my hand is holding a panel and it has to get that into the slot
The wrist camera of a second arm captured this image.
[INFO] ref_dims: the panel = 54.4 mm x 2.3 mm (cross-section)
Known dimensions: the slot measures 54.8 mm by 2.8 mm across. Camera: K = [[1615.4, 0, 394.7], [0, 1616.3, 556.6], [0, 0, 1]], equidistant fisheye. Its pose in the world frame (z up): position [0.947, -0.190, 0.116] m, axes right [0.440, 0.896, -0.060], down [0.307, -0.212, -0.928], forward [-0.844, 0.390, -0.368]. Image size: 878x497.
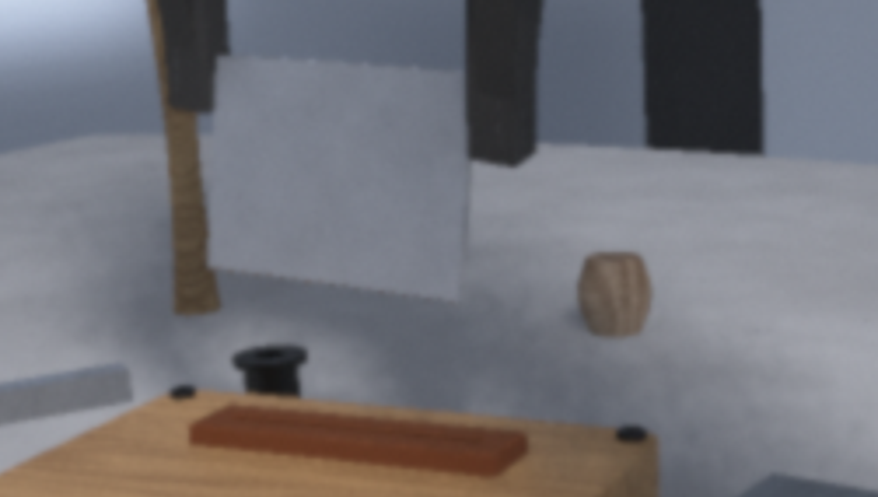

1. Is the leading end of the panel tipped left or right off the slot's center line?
left
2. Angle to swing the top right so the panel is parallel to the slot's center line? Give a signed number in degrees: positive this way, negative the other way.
-7.0
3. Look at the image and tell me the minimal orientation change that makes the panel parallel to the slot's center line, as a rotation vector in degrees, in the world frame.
[7, -1, 0]
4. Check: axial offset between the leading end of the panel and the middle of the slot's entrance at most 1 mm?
no
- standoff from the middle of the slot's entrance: 2.83 cm
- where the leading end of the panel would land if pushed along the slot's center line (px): (340, 426)
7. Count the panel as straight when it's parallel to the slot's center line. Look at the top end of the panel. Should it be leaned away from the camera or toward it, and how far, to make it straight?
Toward the camera, 2.4 degrees
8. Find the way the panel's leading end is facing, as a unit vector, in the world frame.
[-0.01, -0.13, -0.99]
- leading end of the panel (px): (330, 283)
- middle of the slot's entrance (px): (351, 427)
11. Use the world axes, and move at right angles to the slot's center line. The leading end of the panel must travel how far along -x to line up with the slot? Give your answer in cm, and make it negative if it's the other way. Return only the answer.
-0.19
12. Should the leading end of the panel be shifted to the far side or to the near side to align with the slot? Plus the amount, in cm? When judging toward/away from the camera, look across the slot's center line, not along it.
Can't tell exactly from this view: probably between 0.60 cm to the near side and 0.40 cm to the far side. A closer look or another angle would help.
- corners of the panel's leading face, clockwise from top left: (207, 267), (214, 266), (463, 301), (457, 303)
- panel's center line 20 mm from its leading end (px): (336, 178)
